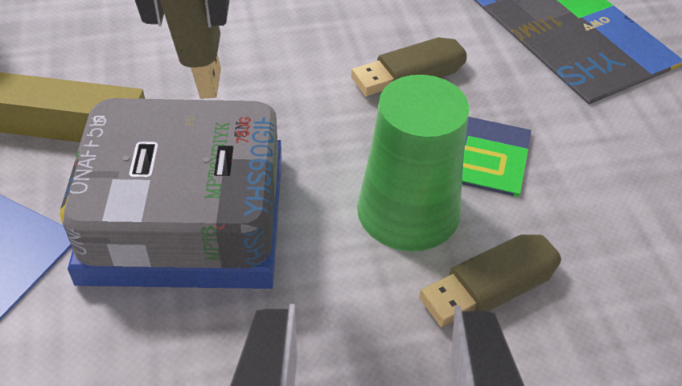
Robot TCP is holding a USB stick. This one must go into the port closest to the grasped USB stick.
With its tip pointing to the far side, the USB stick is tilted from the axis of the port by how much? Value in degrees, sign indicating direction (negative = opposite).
-2

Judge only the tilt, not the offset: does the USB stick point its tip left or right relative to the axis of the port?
right

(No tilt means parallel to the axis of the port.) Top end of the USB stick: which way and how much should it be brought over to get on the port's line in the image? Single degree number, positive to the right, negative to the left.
7°

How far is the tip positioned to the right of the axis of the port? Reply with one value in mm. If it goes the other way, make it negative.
-1

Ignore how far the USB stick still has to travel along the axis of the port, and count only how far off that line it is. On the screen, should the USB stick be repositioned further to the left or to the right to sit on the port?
It should be repositioned further to the right.

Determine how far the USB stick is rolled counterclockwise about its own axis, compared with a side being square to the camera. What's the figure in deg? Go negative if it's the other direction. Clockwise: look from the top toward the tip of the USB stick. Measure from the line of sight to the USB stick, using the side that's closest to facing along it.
-17

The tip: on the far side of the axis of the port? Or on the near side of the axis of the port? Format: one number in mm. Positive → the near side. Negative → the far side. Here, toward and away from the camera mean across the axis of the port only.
0

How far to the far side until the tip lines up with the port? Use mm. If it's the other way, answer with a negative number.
0
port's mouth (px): (223, 160)
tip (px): (211, 83)
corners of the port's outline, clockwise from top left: (217, 145), (233, 145), (230, 176), (213, 175)
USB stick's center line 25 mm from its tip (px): (188, 5)
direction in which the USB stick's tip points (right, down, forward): [0.09, 0.65, 0.75]
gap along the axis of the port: 30 mm
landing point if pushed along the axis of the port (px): (221, 161)
